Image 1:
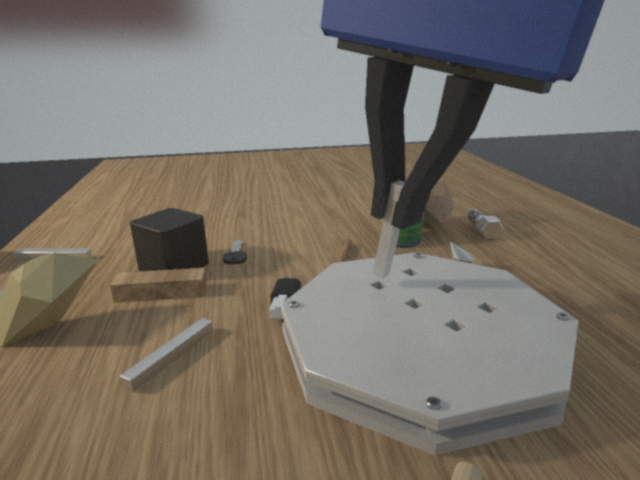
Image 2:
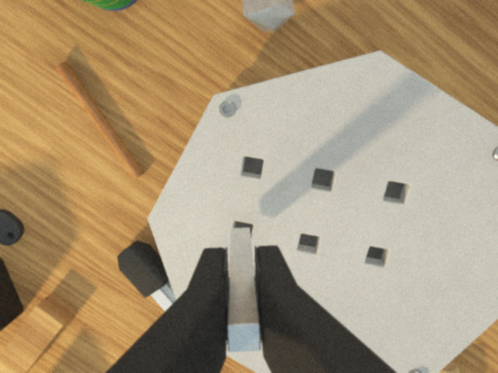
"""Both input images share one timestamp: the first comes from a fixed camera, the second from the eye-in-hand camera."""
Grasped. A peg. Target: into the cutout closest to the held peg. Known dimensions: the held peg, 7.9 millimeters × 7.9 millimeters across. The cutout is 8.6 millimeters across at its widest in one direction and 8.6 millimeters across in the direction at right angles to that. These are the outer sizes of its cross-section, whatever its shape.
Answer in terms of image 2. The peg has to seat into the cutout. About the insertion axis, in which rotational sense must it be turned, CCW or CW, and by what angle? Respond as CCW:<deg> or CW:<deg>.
CW:10
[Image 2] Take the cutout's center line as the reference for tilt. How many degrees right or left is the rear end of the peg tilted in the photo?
8° right.
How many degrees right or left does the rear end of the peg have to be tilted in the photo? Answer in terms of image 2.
8° left.
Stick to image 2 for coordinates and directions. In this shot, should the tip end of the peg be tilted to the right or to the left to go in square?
It should be tilted to the right.
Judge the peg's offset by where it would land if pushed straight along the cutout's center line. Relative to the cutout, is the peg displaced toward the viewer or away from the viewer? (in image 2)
Toward the viewer
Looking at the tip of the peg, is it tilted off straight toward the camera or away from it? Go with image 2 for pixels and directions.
Away
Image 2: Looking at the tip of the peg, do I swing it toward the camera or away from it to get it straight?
Toward
